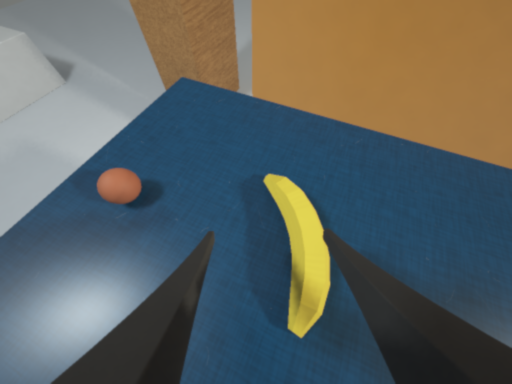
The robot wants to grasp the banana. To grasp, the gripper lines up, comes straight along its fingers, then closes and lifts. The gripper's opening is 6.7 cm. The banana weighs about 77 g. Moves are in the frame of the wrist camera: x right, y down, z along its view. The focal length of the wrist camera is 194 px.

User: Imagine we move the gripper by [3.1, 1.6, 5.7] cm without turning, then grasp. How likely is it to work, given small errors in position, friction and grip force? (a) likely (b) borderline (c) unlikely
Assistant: b
